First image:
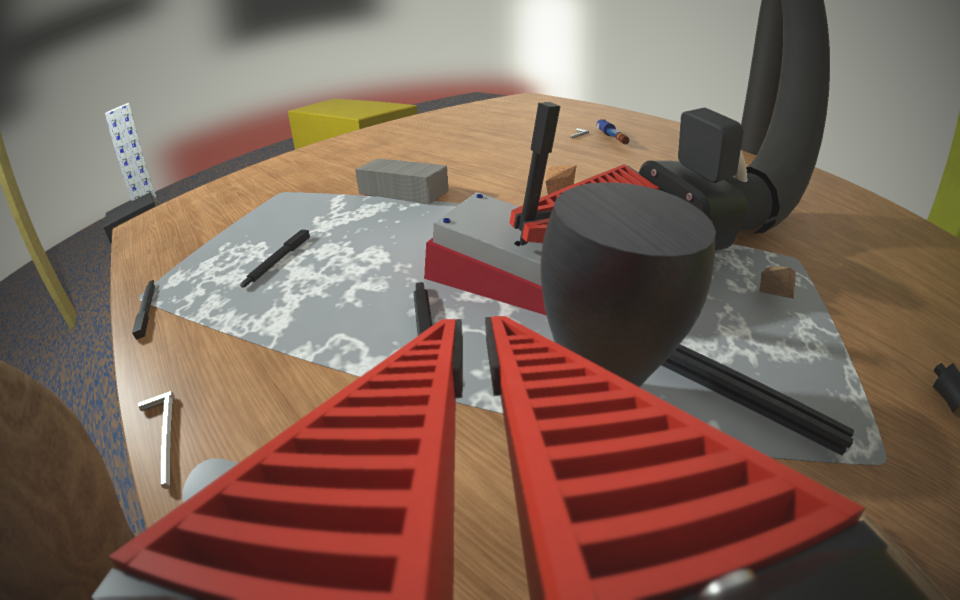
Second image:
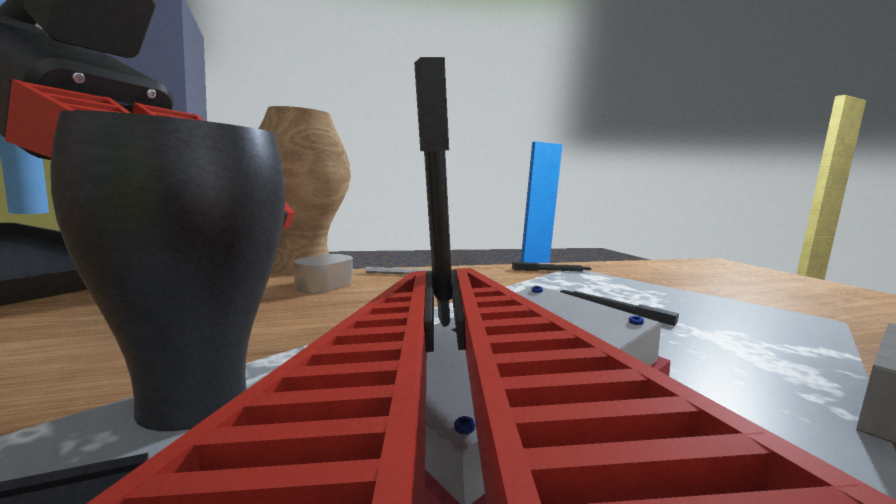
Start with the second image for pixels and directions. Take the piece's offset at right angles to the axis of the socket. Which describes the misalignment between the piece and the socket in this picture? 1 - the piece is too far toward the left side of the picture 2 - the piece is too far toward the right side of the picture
1
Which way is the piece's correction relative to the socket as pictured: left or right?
Right
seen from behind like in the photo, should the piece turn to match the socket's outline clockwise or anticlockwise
anticlockwise
